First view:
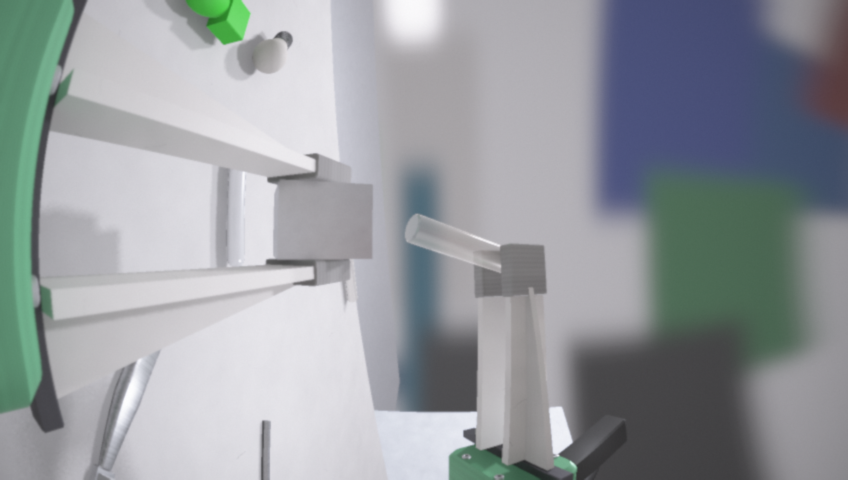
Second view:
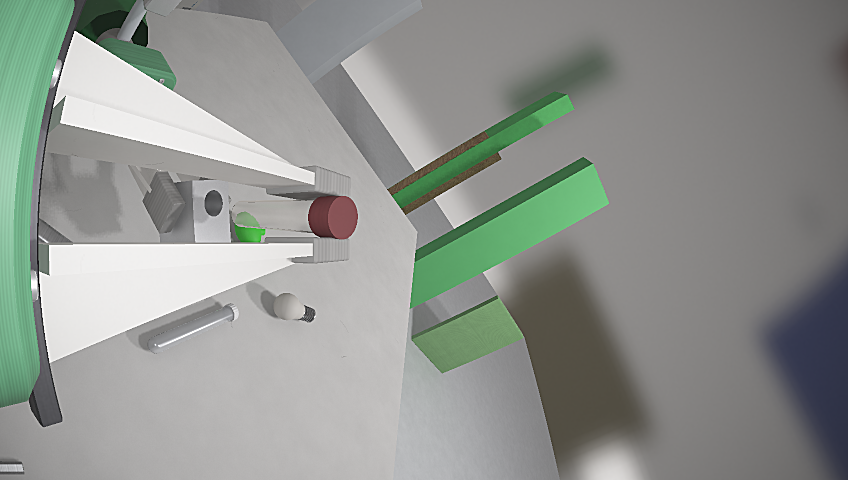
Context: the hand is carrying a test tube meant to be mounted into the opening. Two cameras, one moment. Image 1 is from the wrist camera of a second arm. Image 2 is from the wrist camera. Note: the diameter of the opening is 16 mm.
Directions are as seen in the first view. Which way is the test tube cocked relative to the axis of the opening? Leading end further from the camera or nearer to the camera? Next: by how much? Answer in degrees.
1° further

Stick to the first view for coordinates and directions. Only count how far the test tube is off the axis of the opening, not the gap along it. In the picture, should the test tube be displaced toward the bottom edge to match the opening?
No

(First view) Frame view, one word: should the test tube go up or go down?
up

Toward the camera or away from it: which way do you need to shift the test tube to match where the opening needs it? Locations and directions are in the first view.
Toward

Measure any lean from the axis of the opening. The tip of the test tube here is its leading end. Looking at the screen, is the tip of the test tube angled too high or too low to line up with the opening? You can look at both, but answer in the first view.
Too high

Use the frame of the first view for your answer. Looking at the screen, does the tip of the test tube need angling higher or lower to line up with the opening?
Lower
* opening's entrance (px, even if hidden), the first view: [362, 219]
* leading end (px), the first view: [411, 227]
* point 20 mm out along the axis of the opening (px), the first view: [404, 220]
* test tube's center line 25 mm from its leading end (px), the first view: [453, 242]
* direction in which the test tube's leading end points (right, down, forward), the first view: [-0.86, -0.29, -0.42]
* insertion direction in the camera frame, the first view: [-0.90, -0.01, -0.44]
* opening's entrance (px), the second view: [213, 203]
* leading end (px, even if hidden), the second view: [241, 213]
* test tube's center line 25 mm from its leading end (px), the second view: [265, 214]
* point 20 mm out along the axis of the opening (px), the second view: [236, 202]
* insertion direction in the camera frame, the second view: [-0.97, -0.03, 0.24]
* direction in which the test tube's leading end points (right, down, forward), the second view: [-0.86, -0.07, 0.51]
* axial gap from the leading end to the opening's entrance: 26.6 mm
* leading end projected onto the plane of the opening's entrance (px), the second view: [210, 214]
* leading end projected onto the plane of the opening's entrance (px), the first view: [358, 226]

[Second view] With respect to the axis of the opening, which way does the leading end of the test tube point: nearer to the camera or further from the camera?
further

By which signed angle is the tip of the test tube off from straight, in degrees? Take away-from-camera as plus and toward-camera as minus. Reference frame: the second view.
+17°
